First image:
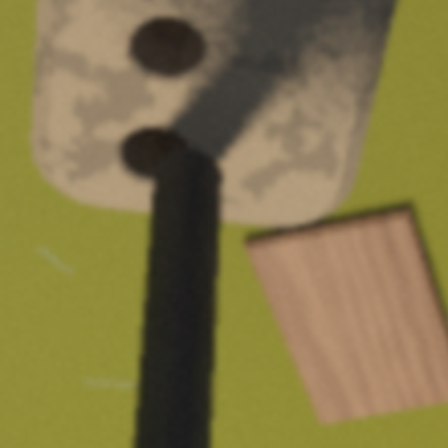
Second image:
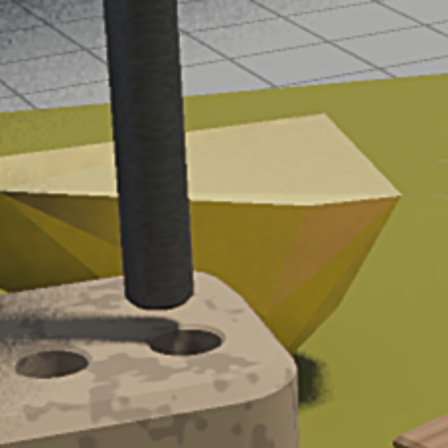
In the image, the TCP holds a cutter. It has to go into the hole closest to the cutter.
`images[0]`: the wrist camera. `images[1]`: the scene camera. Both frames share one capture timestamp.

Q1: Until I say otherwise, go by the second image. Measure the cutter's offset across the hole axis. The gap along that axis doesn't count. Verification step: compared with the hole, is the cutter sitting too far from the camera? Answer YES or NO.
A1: YES
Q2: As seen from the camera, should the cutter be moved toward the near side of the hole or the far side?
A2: near
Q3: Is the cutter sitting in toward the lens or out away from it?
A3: out
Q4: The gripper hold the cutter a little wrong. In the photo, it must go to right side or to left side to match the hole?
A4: Right side
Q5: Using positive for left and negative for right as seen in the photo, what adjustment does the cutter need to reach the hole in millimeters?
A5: -2.0 mm
